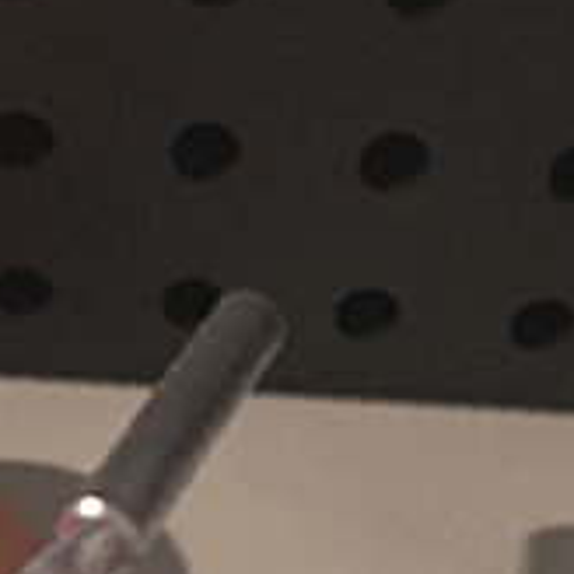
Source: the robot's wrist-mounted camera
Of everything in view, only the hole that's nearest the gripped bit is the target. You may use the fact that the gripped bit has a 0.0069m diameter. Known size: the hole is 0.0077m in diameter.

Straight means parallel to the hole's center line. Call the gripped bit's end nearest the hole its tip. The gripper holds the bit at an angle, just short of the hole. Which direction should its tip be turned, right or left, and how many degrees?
Left, 16 degrees
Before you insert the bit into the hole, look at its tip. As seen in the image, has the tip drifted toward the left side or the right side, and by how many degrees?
The right side, 16 degrees
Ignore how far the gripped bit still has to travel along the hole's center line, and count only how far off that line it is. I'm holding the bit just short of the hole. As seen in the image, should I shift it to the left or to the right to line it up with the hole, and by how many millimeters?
To the left, 5.5 mm
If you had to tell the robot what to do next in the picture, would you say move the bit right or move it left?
I'd say move it left.
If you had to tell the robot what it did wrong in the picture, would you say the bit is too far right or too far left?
I'd say it's too far right.
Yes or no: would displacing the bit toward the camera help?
No
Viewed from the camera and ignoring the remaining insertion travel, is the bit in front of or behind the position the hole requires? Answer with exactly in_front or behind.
in_front
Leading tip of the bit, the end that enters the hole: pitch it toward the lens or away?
Toward the lens
